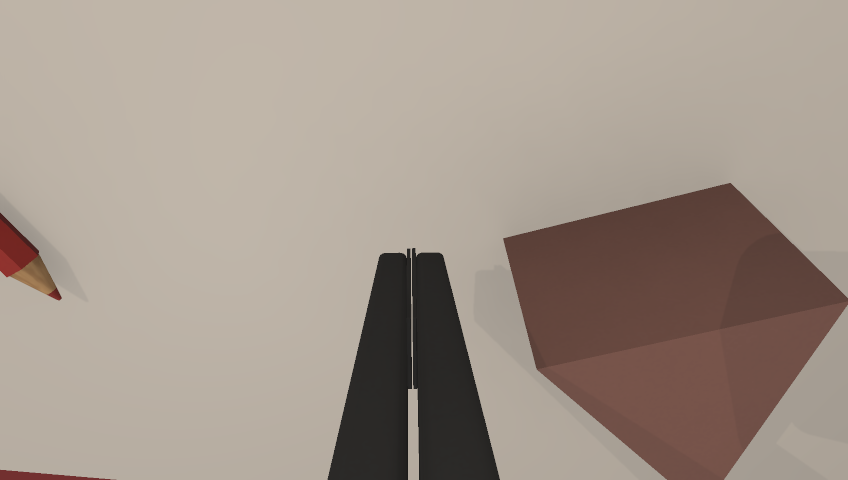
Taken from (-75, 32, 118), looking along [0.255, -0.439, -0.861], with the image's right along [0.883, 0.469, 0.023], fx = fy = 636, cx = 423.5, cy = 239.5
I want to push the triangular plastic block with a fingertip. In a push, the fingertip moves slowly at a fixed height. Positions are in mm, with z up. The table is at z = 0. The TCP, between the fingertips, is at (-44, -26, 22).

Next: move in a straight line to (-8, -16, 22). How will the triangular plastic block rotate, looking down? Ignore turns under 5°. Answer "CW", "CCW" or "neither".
neither

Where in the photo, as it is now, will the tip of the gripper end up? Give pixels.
(602, 317)
